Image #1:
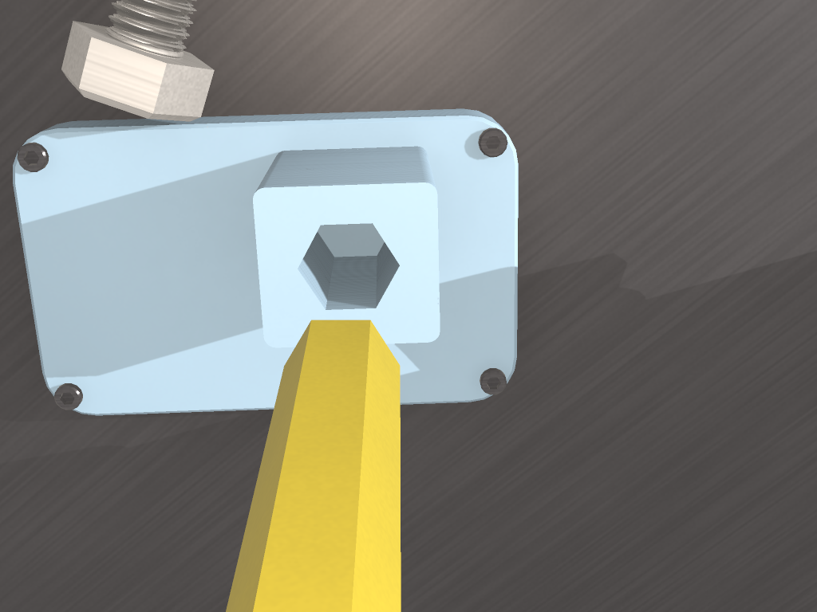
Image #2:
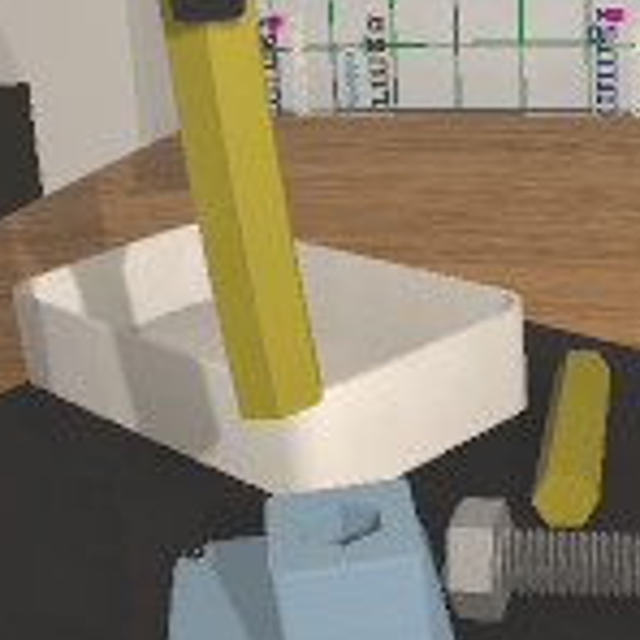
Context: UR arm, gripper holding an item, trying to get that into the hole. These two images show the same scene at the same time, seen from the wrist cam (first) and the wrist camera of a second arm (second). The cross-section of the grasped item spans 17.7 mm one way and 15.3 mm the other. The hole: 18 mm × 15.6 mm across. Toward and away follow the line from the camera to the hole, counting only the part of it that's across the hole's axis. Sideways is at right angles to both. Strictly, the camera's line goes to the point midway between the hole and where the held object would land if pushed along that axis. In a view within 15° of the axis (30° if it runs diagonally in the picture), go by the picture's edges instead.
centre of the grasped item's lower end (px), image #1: (342, 365)
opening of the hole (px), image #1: (348, 267)
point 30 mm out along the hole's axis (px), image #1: (342, 324)
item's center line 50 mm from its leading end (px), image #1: (317, 575)
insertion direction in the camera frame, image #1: [-0.03, -0.32, 0.95]
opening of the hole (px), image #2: (341, 523)
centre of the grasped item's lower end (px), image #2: (282, 401)
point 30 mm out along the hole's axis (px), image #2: (322, 379)
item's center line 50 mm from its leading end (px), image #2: (229, 136)
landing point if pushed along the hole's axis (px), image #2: (300, 528)
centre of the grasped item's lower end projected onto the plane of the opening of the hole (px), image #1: (347, 309)

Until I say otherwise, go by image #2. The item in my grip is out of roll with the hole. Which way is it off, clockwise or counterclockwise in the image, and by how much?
Clockwise, by 2°.

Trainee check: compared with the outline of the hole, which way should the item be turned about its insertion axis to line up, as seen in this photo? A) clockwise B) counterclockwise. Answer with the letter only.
B

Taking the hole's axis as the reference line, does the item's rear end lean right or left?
left

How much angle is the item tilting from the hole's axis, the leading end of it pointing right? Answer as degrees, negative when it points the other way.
4
